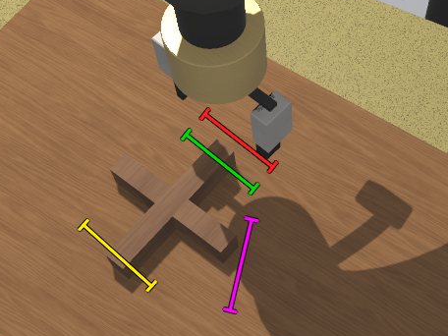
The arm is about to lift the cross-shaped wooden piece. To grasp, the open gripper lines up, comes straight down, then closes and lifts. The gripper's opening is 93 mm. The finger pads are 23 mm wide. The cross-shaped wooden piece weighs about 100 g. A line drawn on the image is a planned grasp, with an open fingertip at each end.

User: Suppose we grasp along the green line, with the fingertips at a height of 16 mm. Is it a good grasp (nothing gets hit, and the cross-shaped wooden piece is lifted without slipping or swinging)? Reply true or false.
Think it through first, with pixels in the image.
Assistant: Open fingertips: [186, 134] and [253, 188]
Way in: clear.
The fingers overlap it by 12 mm from their tips.
Width at the pads: 22 mm
Once gripped, the pads press on it head-on.
Weight: about 100 g
Center of mass: [173, 207], 65 mm horizontally from the middle of where it's gripped
The pads can hold that.
Answer: true
